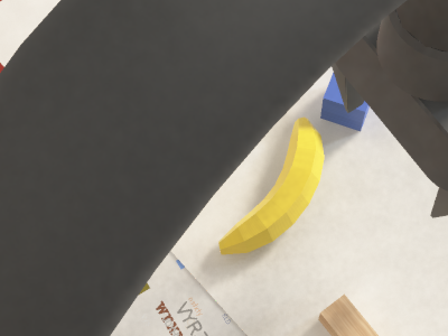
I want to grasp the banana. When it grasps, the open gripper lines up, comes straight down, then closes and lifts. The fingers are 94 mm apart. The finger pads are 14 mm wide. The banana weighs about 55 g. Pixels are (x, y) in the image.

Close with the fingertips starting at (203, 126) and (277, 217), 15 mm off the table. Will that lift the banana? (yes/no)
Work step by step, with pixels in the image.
Way in: a finger hits the banana at (284, 207).
Answer: no
